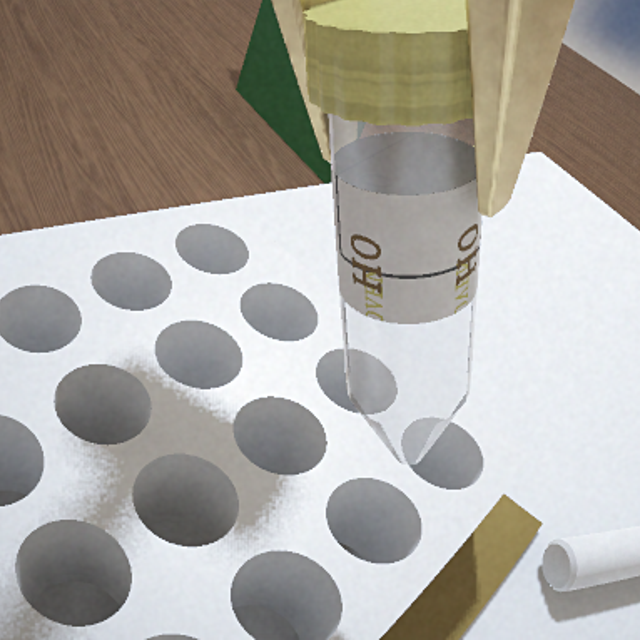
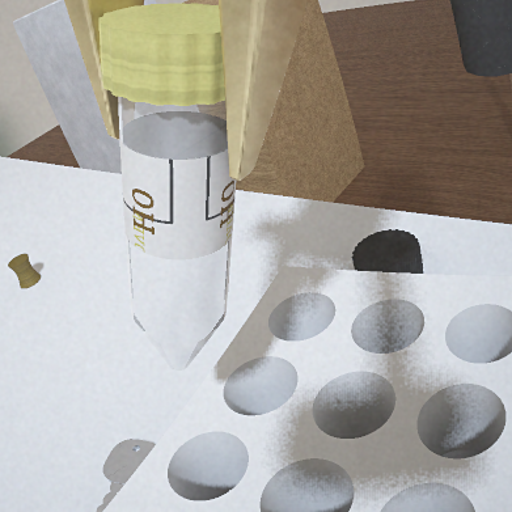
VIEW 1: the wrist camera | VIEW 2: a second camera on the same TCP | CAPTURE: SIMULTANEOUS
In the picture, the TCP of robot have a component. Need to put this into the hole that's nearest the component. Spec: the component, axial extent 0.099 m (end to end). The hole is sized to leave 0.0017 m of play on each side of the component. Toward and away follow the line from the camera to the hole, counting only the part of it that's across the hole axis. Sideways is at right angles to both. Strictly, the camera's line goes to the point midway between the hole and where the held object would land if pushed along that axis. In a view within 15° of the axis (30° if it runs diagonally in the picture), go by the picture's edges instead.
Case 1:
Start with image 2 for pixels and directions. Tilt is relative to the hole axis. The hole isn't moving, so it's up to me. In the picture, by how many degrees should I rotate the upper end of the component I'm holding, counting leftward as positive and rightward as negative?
18°
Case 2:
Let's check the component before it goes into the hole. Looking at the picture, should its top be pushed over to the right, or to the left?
Left
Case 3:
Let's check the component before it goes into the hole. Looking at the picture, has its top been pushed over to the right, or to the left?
Right
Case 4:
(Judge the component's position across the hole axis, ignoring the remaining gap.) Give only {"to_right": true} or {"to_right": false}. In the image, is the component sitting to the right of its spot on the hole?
{"to_right": true}
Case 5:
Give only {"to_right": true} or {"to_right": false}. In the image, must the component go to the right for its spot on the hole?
{"to_right": false}
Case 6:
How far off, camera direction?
5 mm too far from the camera.
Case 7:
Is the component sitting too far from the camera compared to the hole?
Yes
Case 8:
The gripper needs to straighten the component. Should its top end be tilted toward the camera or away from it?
away
